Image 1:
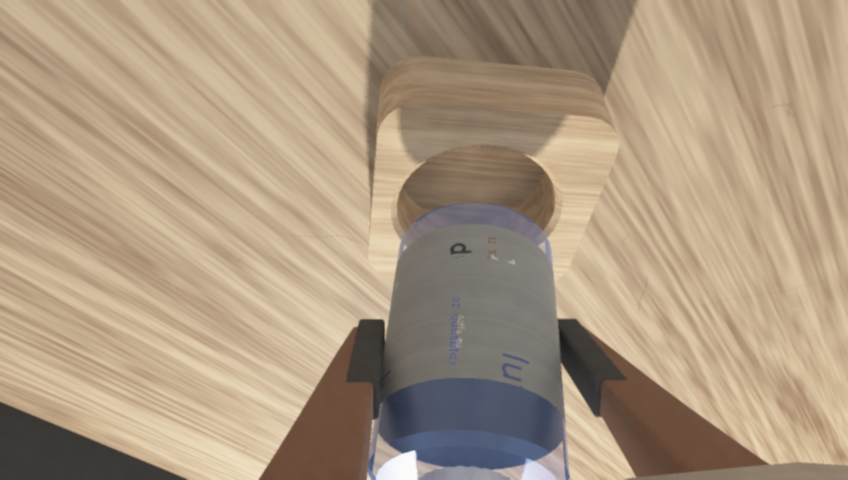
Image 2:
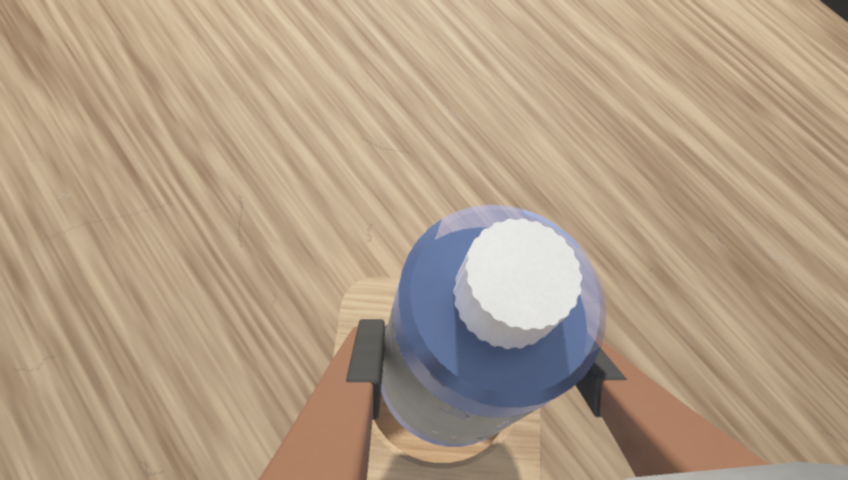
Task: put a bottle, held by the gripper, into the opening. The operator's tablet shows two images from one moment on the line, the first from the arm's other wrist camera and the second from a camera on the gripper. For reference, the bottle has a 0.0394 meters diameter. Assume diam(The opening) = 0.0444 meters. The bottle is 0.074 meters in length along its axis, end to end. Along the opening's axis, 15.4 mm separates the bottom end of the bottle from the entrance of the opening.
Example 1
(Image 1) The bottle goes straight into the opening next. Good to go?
No. Swing the bottle's tail end 6 degrees right, pivoting on its leading end. Then guide it straight in.
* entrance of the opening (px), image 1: [476, 212]
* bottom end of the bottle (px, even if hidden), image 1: [474, 252]
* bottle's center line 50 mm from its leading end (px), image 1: [468, 430]
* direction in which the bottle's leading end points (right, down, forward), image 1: [0.07, -0.72, 0.69]
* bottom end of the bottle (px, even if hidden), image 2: [450, 371]
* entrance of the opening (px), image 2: [441, 382]
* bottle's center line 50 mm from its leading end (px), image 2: [492, 315]
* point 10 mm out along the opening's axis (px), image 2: [443, 374]
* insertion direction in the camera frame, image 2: [-0.04, 0.42, 0.91]
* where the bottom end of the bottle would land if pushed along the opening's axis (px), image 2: [447, 383]
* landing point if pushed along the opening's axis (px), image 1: [470, 211]
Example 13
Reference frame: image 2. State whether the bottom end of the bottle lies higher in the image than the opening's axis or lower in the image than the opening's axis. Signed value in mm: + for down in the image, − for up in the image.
+0.5
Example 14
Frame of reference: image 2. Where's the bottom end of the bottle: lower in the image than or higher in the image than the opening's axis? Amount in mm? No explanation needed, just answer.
lower, 0.5 mm
